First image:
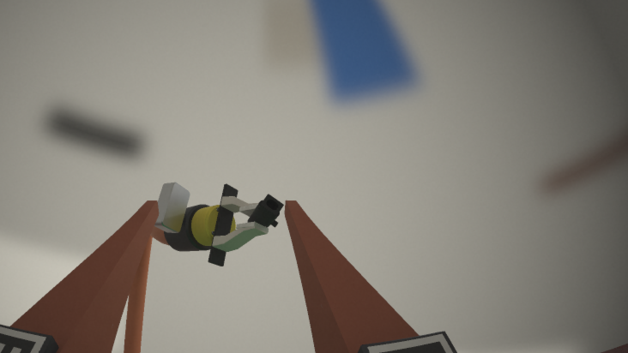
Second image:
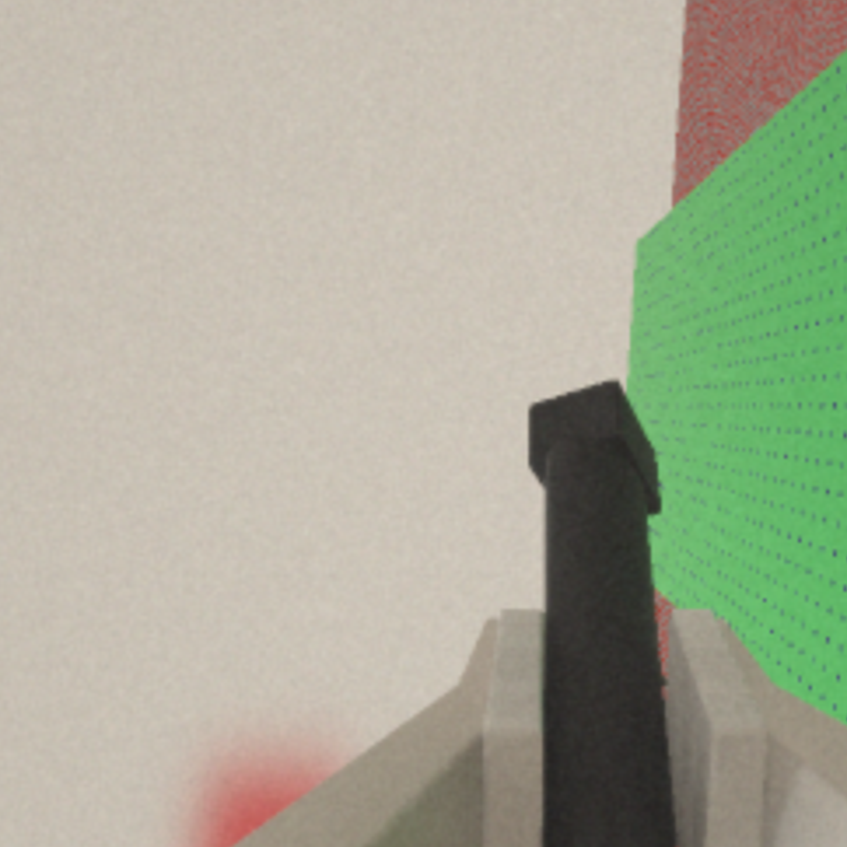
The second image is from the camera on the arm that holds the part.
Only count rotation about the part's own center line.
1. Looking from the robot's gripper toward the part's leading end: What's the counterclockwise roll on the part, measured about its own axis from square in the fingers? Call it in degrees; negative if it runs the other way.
24

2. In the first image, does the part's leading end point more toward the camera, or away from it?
toward
